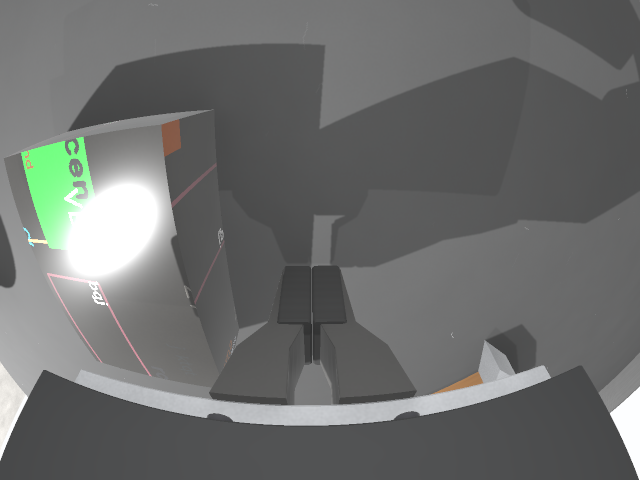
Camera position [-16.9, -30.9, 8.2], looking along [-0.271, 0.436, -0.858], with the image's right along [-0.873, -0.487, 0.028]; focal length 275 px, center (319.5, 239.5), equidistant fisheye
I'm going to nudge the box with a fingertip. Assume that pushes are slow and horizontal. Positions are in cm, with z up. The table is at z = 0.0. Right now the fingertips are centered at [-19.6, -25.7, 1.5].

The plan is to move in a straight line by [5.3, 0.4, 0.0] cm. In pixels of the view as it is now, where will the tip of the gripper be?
[156, 231]

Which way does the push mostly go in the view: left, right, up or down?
left

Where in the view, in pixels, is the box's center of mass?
[128, 263]

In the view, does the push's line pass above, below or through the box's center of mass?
Above it

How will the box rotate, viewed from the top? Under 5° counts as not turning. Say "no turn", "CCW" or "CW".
CCW

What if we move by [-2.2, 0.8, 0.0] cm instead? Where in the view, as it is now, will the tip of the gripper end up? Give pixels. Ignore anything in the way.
[354, 324]

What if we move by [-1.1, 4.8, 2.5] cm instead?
[278, 420]

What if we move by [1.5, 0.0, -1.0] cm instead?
[273, 254]

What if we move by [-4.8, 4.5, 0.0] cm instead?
[355, 383]
